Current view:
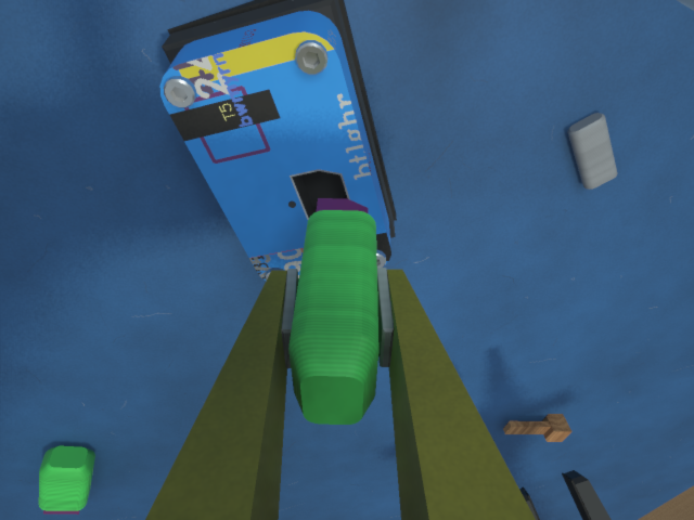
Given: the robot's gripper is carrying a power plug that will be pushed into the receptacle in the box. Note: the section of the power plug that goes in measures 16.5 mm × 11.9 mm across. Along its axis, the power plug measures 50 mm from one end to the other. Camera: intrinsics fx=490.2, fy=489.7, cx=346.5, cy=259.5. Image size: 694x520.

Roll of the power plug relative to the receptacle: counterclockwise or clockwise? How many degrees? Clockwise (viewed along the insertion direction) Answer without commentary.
Clockwise, 15°
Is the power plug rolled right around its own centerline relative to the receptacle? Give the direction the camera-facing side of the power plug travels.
Yes
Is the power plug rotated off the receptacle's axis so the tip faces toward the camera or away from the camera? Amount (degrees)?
Away, 2°
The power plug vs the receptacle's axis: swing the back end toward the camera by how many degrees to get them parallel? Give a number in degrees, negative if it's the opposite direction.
-2
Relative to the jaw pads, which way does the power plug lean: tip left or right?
Right
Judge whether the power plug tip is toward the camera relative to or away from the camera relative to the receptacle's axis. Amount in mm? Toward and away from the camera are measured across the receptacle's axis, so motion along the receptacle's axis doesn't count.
Toward, 0.4 mm
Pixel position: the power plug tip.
(343, 225)
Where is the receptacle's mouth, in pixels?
(323, 197)
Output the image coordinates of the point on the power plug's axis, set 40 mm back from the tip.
(335, 356)
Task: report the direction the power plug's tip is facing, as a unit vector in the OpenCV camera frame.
[0.03, -0.67, 0.75]
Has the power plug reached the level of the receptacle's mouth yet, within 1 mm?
No
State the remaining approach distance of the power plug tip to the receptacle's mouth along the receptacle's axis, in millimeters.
11.5 mm
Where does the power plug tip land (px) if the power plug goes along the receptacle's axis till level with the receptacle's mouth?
(343, 197)
